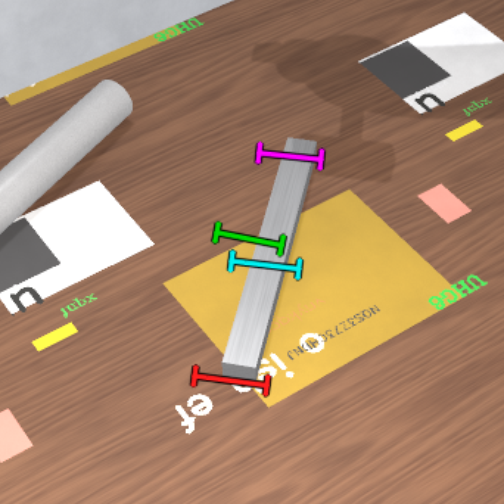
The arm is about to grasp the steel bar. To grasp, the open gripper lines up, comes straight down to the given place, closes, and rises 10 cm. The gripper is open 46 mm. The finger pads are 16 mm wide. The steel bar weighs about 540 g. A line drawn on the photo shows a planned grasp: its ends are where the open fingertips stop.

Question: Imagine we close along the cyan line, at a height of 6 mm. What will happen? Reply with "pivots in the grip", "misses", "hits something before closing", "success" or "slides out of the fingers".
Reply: success
